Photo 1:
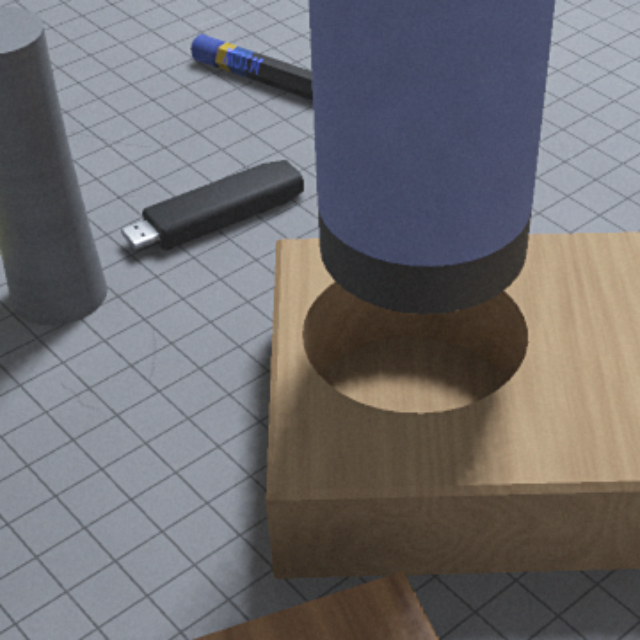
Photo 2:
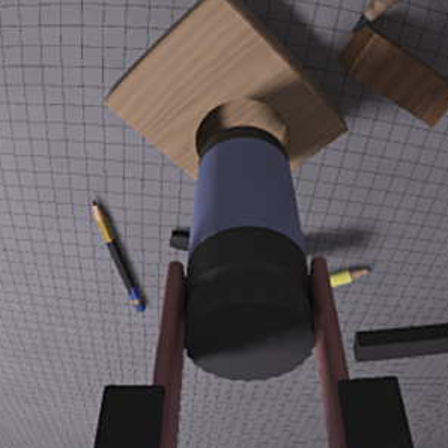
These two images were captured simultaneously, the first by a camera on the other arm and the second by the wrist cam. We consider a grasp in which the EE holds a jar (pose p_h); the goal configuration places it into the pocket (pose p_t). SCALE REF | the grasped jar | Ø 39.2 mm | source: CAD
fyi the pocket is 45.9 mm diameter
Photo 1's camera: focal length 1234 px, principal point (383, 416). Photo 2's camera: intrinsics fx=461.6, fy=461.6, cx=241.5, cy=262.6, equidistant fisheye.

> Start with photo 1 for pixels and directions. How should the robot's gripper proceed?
It's lined up and straight, so slide it straight in.
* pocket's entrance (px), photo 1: (415, 331)
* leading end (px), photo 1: (422, 253)
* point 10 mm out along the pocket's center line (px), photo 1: (416, 294)
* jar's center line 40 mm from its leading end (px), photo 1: (429, 64)
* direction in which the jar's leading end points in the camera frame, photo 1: [0.00, 0.69, 0.72]
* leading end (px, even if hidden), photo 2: (243, 163)
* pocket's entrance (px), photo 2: (243, 143)
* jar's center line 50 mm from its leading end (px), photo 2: (246, 236)
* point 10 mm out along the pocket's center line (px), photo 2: (243, 153)
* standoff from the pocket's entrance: 21 mm
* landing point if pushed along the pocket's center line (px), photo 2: (242, 140)
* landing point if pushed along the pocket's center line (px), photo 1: (420, 334)

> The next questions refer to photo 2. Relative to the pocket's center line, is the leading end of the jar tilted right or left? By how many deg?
0°
